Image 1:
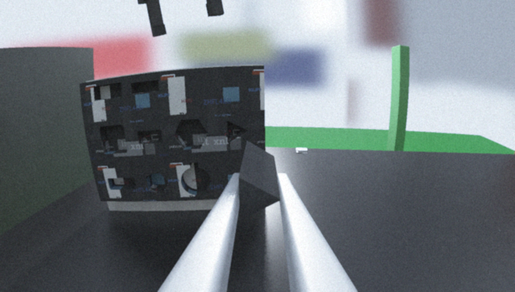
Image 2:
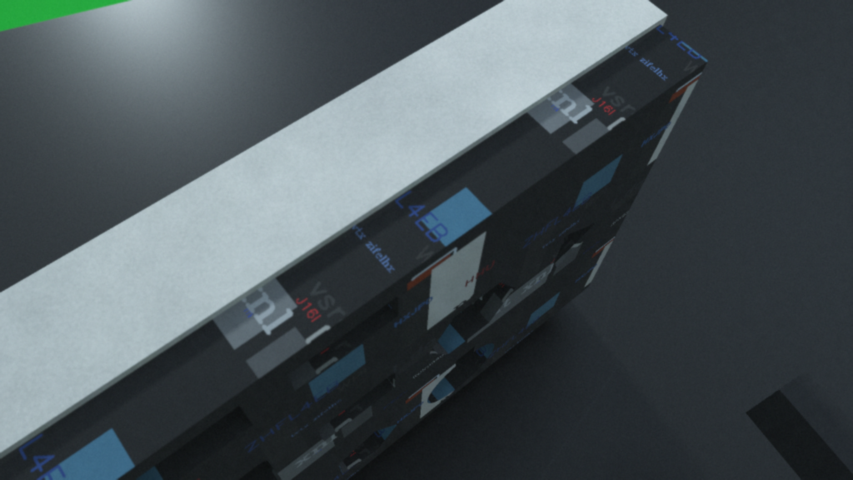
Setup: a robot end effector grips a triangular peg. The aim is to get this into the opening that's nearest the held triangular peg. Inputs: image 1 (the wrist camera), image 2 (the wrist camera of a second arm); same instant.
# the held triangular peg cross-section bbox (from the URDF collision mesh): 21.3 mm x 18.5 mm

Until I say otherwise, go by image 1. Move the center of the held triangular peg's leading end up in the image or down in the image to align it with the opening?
Up
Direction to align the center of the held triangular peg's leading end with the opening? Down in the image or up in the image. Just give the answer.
Up
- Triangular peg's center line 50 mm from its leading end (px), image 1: (254, 187)
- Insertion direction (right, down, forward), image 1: [-0.12, -0.27, 0.96]
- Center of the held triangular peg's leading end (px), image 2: (776, 391)
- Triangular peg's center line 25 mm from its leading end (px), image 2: (842, 466)
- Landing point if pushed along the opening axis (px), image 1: (247, 133)
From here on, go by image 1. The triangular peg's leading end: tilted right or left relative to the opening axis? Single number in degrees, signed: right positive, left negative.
8
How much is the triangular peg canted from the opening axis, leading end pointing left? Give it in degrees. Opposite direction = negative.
-8
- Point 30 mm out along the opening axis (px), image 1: (235, 139)
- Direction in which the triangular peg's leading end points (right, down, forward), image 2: [-0.52, -0.75, 0.41]
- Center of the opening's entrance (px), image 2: (573, 243)
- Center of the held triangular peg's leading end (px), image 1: (256, 155)
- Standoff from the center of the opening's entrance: 71.3 mm
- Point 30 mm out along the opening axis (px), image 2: (643, 311)
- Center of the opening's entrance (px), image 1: (234, 132)
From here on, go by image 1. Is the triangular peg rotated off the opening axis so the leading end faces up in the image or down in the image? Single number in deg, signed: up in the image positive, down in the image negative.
0
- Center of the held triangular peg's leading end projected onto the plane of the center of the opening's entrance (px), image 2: (600, 224)
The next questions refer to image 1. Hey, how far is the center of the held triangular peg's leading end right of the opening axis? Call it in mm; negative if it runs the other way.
12.9
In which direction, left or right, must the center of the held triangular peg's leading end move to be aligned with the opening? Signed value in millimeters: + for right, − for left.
-12.9
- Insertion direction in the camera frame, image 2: [-0.63, -0.69, 0.36]
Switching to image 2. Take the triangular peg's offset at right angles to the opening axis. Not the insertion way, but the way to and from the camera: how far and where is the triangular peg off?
8.1 mm too far from the camera
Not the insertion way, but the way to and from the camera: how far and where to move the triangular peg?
8.1 mm closer to the camera
